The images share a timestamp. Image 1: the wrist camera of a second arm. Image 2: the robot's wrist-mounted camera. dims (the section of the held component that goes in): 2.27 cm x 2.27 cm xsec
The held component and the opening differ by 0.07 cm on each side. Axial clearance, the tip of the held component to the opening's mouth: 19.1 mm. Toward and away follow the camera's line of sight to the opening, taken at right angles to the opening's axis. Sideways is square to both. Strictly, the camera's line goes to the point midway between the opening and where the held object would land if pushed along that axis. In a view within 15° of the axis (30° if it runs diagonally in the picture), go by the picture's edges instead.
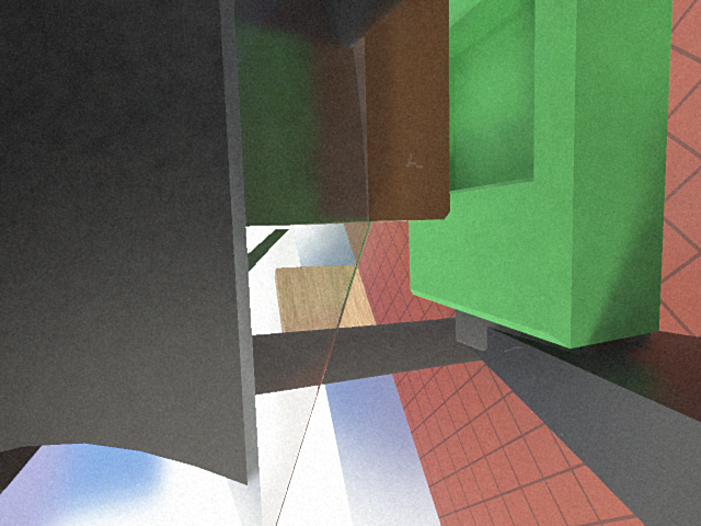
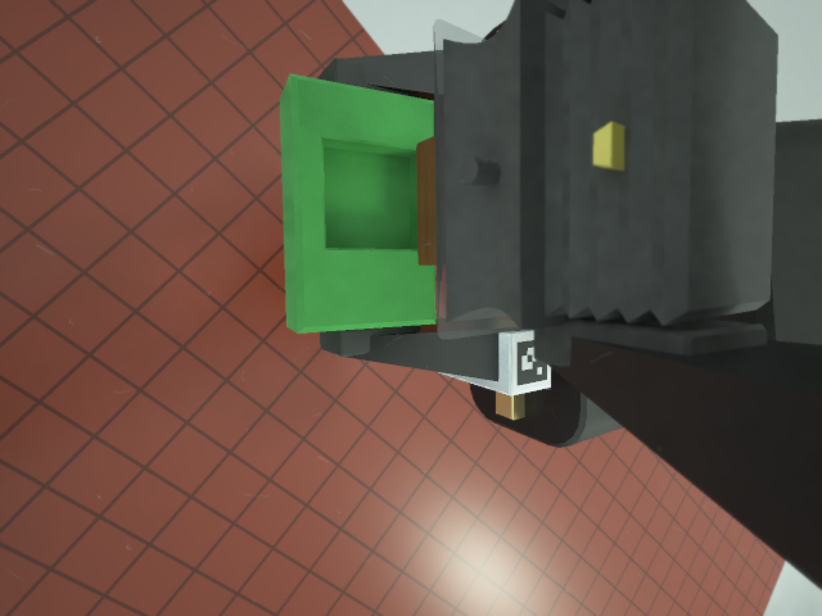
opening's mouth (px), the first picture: [463, 102]
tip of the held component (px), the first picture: [369, 107]
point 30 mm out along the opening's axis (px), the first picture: [245, 83]
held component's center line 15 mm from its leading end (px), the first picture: [209, 81]
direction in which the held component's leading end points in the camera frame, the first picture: [0.87, -0.07, 0.50]
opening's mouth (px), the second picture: [376, 196]
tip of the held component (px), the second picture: [458, 210]
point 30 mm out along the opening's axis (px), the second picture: [438, 166]
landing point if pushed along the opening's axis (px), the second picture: [417, 221]
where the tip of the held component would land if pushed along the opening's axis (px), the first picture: [521, 118]

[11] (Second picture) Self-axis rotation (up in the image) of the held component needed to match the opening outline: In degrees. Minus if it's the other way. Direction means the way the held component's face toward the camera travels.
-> 0

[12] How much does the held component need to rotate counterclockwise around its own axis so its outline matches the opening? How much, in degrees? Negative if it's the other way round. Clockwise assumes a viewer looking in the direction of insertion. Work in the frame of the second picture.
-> 0

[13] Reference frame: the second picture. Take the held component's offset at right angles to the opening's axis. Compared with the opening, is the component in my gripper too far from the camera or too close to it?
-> It's too far from the camera.

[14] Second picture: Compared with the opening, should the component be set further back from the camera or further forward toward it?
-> Further forward

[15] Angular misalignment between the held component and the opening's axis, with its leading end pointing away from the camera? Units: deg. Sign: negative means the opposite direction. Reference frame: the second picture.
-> -10

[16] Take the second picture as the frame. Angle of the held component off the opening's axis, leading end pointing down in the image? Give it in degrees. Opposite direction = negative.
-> -3

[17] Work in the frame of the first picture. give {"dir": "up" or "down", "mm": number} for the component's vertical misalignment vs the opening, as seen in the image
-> {"dir": "down", "mm": 1}

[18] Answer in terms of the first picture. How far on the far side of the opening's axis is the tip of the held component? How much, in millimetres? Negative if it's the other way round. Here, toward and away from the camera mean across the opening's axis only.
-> -12

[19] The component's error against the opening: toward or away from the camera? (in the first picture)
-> Toward
